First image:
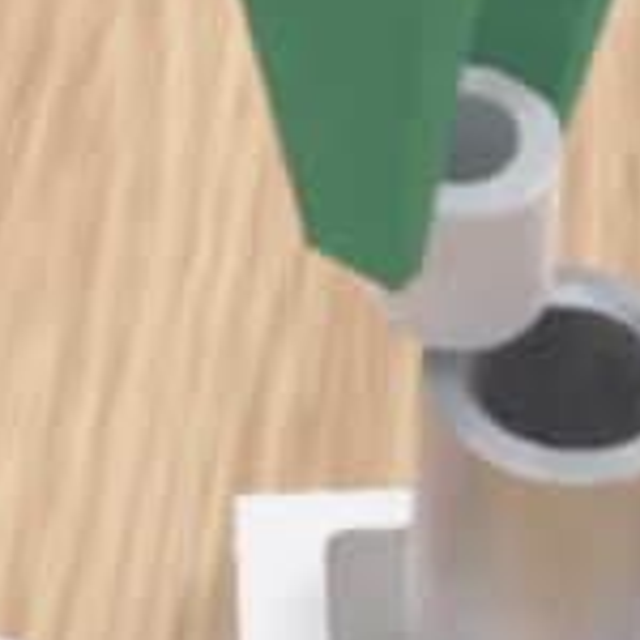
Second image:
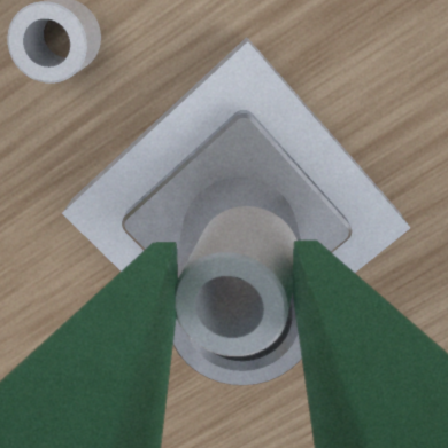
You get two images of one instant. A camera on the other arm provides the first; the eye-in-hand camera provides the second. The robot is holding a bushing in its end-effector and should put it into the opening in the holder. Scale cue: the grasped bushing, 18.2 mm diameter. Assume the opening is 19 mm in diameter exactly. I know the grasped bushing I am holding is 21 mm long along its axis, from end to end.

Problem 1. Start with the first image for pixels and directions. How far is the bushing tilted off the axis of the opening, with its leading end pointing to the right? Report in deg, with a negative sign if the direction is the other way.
+2

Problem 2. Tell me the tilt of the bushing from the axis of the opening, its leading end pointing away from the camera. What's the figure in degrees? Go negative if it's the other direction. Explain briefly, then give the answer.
If it were straight, the bushing would be seen about 45° from end-on
It's seen about 35° from end-on
Its rear end leans 45 - 35 = 10° nearer to the camera, so its leading end points further from the camera
=> +10

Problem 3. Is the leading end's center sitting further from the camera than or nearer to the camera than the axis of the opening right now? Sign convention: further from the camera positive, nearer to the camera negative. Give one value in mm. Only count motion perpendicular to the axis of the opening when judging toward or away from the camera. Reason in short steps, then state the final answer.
The first image: leading end at [459, 273], opening at [569, 365]
The second image: leading end at [248, 253], opening at [242, 319]
Let g be the gap along the axis, d the offset away from the first image's camera, and s the offset to the right in the first image
s ≈ -11.6 mm
In the first image it looks 7.4 mm out along the axis: 0.68 g + 0.73 d + 0.03 s = 7.4
In the second image it looks -11.7 mm out along the axis: 0.42 g - 0.44 d + 0.79 s = -11.7
Solving: g = 2.6 mm, d = 8.2 mm
=> +8.2
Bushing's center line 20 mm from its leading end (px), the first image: [460, 145]
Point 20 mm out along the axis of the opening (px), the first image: [591, 215]
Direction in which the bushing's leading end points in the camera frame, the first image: [0.05, 0.38, 0.92]
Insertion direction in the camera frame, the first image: [0.00, 0.53, 0.85]
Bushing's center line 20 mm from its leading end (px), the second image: [230, 304]
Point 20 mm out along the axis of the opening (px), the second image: [243, 370]
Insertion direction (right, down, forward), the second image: [0.00, -0.34, 0.94]
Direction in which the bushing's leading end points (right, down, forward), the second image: [0.16, -0.39, 0.91]
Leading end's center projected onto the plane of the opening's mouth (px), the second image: [248, 249]
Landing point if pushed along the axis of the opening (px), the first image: [458, 292]
